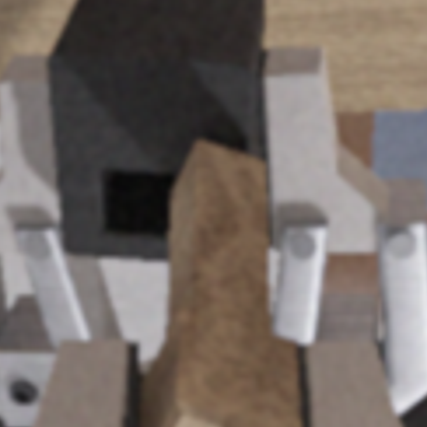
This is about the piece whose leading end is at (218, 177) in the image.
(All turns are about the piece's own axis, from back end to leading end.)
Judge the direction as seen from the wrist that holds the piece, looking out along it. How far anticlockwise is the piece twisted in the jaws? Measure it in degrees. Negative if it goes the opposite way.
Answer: -21.1
